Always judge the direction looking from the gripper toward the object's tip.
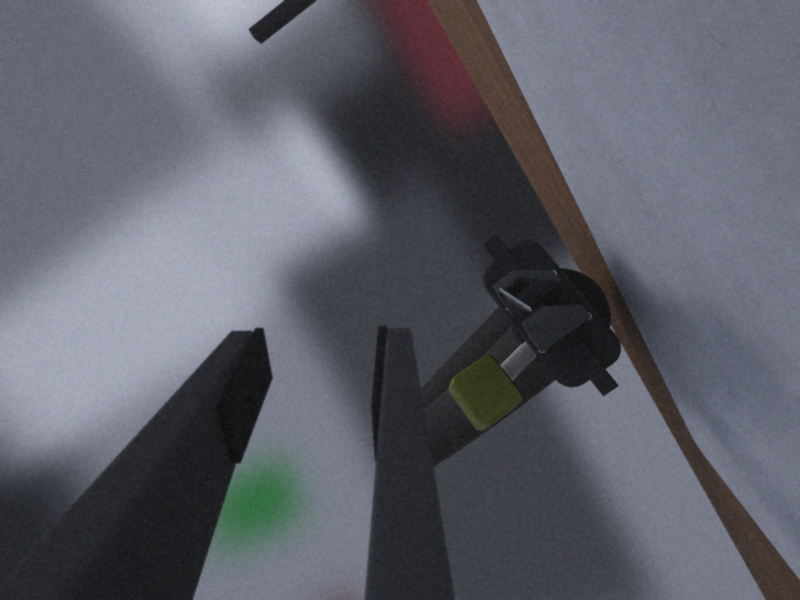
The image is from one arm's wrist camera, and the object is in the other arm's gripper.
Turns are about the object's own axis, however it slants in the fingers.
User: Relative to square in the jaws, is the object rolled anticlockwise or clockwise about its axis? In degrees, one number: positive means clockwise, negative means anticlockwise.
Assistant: +19

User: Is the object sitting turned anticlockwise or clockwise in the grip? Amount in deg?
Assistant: clockwise, 19°
